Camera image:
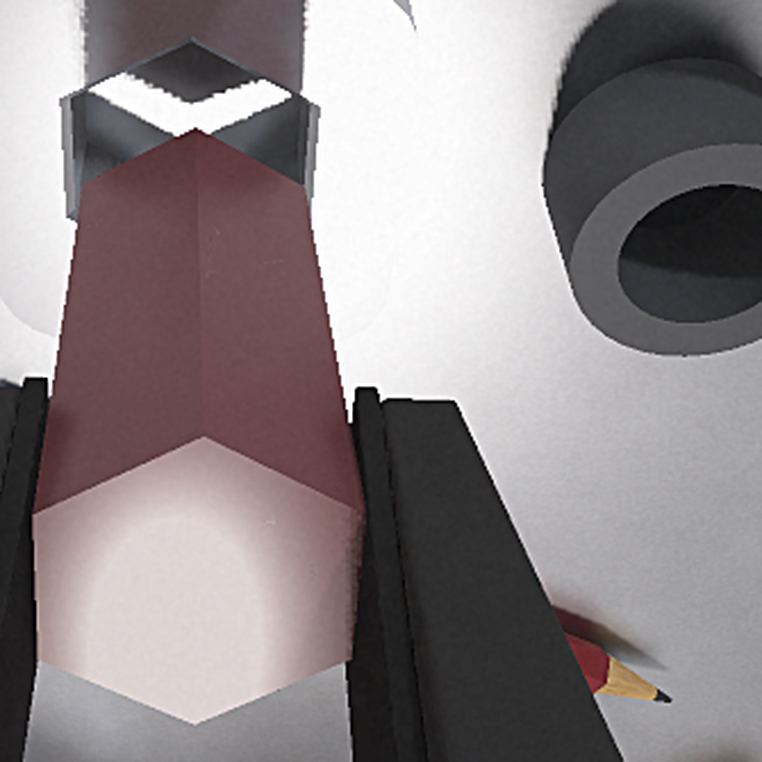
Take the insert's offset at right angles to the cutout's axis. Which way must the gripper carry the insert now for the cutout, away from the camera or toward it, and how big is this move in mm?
Toward the camera, 4.8 mm.
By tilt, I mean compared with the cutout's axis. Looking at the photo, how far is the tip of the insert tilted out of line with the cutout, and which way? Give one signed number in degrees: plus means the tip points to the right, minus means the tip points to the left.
-2°
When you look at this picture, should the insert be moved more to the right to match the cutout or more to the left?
left
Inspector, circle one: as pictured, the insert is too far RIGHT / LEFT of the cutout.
Right
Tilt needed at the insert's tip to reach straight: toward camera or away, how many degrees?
Toward, 10°
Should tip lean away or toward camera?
toward
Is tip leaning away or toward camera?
away
